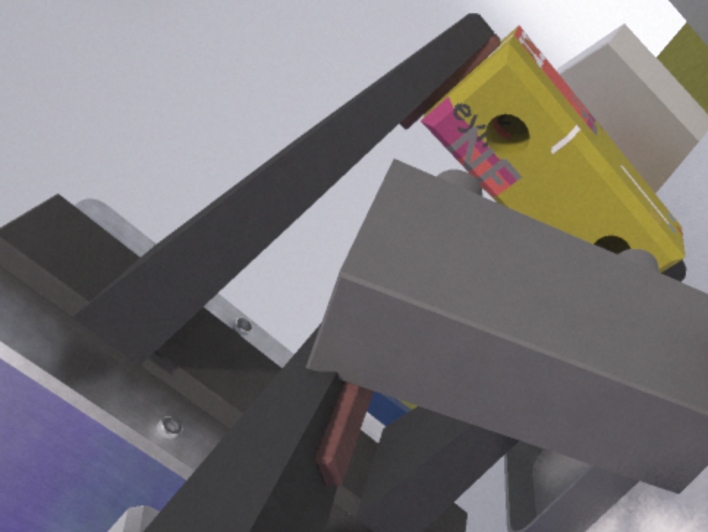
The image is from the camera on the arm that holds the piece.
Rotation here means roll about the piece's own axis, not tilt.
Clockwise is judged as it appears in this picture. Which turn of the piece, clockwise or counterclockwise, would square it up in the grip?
counterclockwise
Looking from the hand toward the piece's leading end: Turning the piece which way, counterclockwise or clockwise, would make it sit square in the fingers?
counterclockwise
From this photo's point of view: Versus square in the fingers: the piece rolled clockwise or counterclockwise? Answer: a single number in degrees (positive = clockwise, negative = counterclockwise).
26.5
